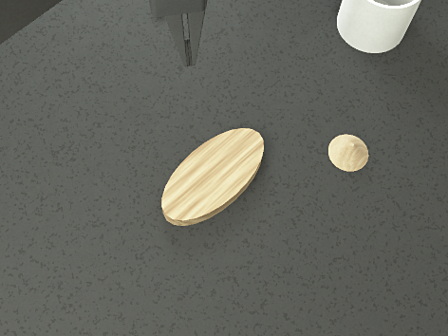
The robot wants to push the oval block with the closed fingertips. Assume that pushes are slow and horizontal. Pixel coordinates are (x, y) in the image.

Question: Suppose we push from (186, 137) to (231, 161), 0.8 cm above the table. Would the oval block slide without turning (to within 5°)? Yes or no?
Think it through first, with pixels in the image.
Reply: In the image, it goes mostly right.
The center of mass is at (213, 175).
The push's line passes above the center of mass.
Pushing right, above the center of mass, turns it clockwise.
Answer: No
